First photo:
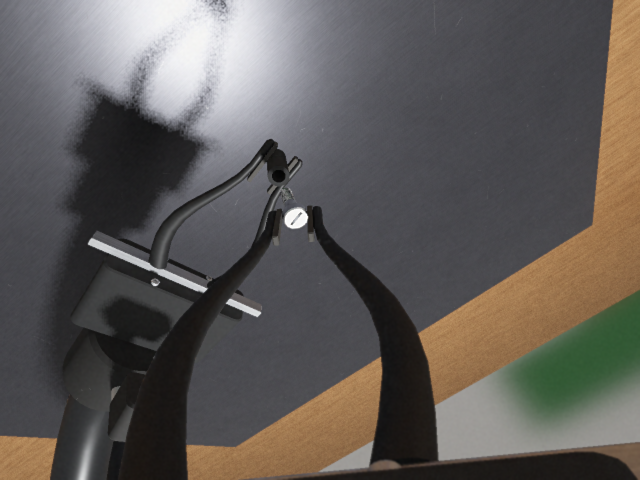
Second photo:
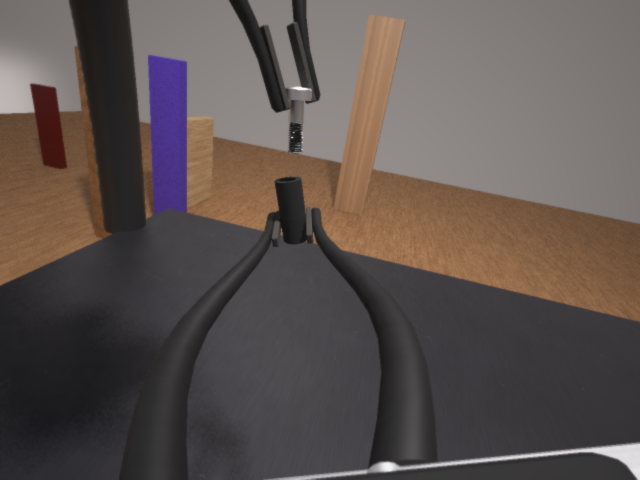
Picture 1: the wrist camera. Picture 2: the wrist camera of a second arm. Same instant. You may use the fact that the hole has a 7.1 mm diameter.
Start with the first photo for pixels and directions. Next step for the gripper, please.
Swing the held screw's back end 7 degrees left and 6 degrees towards the camera, pivoting on its leading end. Shift the held screw 2.1 mm left and 4.3 mm towards the camera. Then slide it straight in.
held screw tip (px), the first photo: (285, 192)
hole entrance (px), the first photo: (278, 176)
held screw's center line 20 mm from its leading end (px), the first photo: (294, 214)
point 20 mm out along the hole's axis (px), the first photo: (281, 193)
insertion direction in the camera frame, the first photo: [-0.15, -0.54, 0.82]
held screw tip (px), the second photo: (295, 152)
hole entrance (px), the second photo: (287, 179)
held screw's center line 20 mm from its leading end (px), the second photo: (296, 98)
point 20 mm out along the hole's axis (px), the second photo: (280, 129)
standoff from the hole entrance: 10.8 mm
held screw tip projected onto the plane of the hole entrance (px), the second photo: (298, 179)
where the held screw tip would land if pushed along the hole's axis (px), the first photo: (283, 183)
